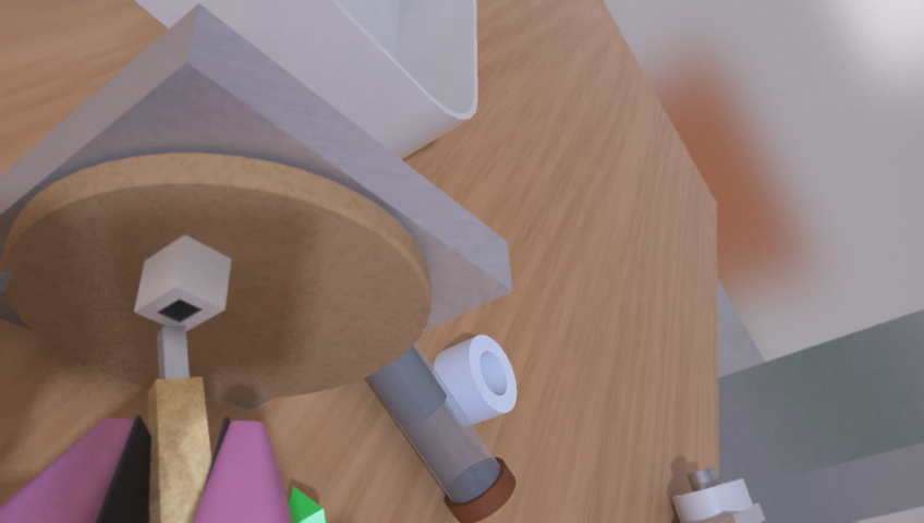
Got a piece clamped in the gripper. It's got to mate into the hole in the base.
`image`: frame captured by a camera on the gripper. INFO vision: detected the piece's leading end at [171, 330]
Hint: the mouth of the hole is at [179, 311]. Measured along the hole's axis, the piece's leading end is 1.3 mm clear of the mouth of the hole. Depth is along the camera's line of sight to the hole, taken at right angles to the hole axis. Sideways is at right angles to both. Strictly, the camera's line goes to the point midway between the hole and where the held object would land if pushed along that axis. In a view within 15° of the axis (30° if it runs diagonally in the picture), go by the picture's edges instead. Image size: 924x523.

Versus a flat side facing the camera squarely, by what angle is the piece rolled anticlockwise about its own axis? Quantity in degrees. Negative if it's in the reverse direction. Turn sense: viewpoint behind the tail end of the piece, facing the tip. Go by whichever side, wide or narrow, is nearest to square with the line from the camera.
-11
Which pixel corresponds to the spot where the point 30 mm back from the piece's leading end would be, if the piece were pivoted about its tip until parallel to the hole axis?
[142, 496]
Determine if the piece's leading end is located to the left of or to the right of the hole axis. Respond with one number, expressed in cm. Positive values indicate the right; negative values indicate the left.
-0.1
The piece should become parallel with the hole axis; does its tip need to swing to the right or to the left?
Right
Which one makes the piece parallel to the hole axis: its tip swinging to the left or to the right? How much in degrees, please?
Right, 12°
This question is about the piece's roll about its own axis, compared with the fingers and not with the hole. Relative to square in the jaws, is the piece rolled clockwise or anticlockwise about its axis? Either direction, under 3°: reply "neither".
Clockwise
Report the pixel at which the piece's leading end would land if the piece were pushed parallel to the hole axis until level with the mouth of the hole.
[172, 324]
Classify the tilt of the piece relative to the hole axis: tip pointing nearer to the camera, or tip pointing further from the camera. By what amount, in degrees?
Nearer, 11°
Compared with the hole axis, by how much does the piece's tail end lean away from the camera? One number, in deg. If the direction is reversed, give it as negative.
11
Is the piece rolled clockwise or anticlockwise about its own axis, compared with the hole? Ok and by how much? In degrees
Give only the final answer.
Anticlockwise, 25°
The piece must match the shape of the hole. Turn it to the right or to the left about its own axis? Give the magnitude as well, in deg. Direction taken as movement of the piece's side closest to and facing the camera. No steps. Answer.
Right, 25°
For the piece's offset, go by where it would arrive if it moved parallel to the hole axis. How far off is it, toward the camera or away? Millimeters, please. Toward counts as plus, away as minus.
-5 mm
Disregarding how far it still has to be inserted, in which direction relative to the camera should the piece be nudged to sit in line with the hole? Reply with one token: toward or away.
toward
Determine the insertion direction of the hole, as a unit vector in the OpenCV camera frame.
[-0.06, -0.82, 0.57]
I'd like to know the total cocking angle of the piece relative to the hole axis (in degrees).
16°
